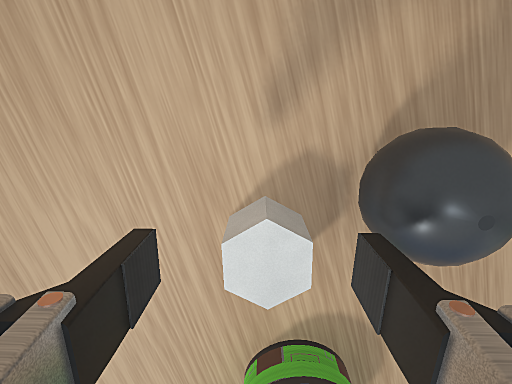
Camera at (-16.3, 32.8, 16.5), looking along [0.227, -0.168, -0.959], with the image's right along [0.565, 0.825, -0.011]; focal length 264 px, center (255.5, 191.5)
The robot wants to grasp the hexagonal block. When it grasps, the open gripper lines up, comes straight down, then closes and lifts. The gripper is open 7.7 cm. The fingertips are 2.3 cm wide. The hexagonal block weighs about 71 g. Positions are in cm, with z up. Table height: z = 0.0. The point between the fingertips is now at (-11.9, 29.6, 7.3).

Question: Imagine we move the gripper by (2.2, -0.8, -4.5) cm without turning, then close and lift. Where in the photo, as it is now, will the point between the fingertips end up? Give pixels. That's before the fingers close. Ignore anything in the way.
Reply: (266, 252)

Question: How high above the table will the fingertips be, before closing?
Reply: 2.7 cm

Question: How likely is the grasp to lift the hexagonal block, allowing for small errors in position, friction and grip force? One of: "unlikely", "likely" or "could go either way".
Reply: likely
